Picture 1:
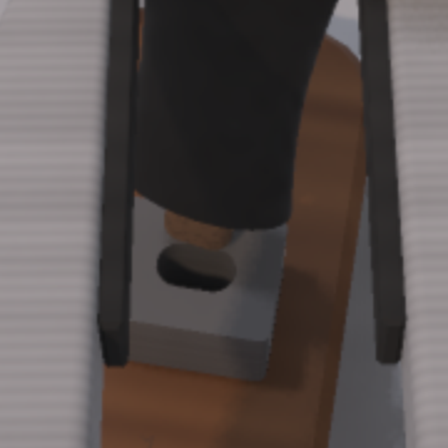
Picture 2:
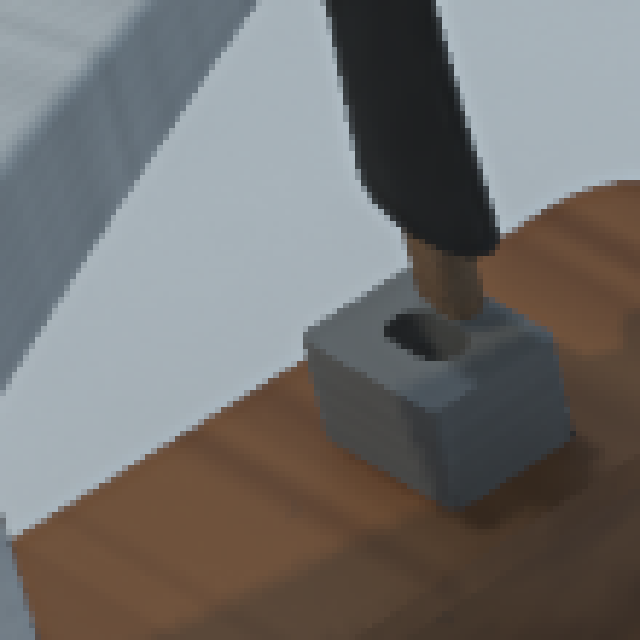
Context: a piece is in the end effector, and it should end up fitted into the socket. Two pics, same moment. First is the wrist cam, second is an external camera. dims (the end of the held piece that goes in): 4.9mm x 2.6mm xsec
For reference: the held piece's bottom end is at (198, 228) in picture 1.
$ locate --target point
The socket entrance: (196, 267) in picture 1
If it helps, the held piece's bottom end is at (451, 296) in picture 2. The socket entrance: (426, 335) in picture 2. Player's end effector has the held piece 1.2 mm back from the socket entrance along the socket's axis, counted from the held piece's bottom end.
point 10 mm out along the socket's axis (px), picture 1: (198, 200)
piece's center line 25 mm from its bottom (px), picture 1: (225, 60)
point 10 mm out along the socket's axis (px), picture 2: (392, 188)
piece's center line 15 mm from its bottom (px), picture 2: (400, 85)
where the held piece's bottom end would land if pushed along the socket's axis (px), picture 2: (455, 313)
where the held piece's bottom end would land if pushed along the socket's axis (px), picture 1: (197, 236)
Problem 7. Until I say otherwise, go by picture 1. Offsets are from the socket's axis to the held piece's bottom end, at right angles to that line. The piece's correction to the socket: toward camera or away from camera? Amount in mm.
Toward camera, 2.4 mm.
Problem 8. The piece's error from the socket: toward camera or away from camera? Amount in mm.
Away from camera, 2.4 mm.
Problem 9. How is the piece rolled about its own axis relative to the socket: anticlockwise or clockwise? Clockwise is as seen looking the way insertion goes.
clockwise
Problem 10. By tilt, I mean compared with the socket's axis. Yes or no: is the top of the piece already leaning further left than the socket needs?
no
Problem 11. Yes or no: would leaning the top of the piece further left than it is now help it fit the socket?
yes
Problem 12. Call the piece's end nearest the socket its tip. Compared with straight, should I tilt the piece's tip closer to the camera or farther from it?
Closer to the camera.
